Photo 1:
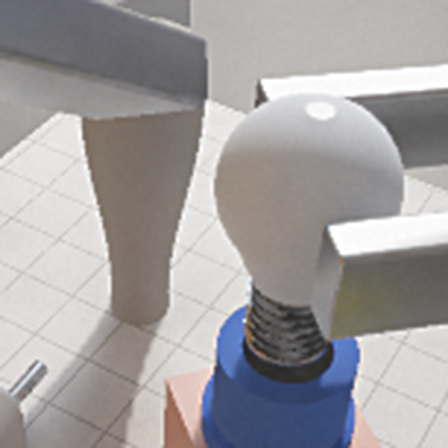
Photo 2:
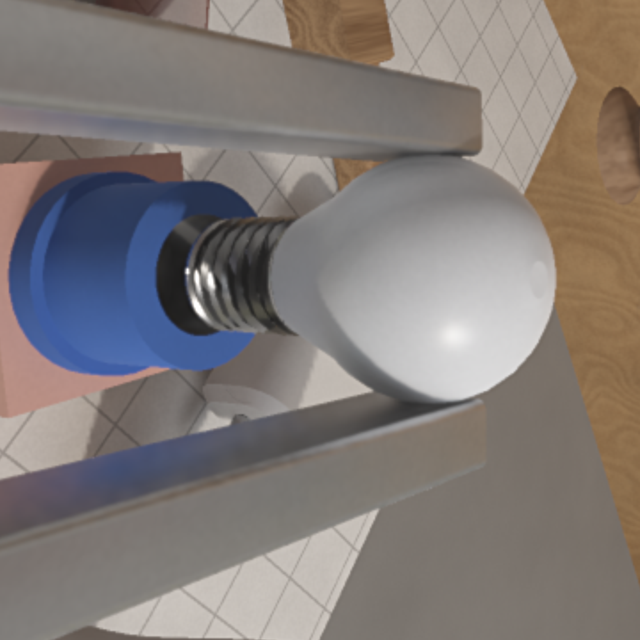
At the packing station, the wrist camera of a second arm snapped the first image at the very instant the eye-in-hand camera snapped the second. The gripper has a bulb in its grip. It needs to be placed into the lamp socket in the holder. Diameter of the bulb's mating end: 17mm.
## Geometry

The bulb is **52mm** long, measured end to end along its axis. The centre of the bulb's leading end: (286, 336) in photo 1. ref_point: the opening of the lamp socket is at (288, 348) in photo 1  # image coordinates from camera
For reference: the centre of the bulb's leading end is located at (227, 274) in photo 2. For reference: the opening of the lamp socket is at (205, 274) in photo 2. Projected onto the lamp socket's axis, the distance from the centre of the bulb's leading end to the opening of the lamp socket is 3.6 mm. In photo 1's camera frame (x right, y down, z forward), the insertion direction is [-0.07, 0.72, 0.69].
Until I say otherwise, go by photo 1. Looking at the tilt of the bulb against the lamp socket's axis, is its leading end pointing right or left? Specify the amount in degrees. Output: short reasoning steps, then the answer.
Leading end at (286, 336)
50 mm back along its center line: (318, 122)
If it were straight, that would be at (318, 122)
The difference has a component of 0.1 px left
At about 6.29 px/mm, that's 0.1 / 6.29 = 0.0 mm
Its tail end leans asin(0.0 / 50) = 0° that way
=> 0 degrees
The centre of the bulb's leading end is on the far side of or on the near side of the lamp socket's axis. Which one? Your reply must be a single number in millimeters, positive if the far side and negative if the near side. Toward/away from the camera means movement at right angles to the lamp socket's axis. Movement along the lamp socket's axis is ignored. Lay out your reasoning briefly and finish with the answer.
Photo 1: leading end at (286, 336), lamp socket at (288, 348)
Photo 2: leading end at (227, 274), lamp socket at (205, 274)
Let g be the gap along the axis, d the offset away from photo 1's camera, and s the offset to the right in photo 1
s ≈ -0.8 mm
In photo 1 it looks 2.1 mm out along the axis: 0.68 g + 0.73 d = 2.1
In photo 2 it looks 3.1 mm out along the axis: 0.68 g - 0.24 d - 0.7 s = 3.1
Solving: g = 3.6 mm, d = -0.5 mm
=> -0.5
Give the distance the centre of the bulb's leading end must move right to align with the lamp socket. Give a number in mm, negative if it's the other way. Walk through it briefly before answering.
Leading end at (286, 336), lamp socket at (288, 348)
Gap along the axis ≈ 3.6 mm
Pushed straight in, it lands at (284, 348)
Its miss has a component of 4.2 px left
Scale that way ≈ 5.15 px/mm
Offset = 4.2 / 5.15 = 0.8 mm
=> 0.8
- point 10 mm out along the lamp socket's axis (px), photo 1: (294, 312)
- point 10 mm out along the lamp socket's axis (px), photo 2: (254, 275)
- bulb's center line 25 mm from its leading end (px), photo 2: (360, 276)
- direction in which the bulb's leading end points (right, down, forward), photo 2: [-0.86, 0.01, 0.51]
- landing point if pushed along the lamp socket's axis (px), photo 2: (209, 274)
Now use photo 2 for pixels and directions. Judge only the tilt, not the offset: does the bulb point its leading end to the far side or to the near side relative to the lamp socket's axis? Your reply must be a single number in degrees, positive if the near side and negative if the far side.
0
